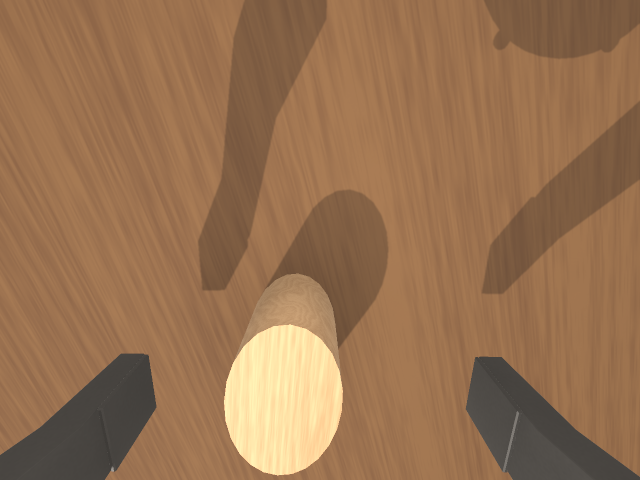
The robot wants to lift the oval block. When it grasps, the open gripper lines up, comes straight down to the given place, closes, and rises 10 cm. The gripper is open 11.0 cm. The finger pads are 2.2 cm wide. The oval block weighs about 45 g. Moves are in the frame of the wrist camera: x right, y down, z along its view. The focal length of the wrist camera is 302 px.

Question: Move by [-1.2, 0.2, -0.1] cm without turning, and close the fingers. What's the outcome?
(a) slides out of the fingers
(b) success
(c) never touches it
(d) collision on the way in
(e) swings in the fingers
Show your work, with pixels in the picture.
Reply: Open fingertips: [116, 387] and [436, 390]
Their height above the table: 3.5 cm
Way in: clear.
The fingers overlap it by 0.6 cm from their tips.
Width at the pads: 3.8 cm
Once gripped, the pads press on it head-on.
Weight: about 45 g
Center of mass: [288, 364], 0.1 cm horizontally from the middle of where it's gripped
The pads can hold that.
Answer: b
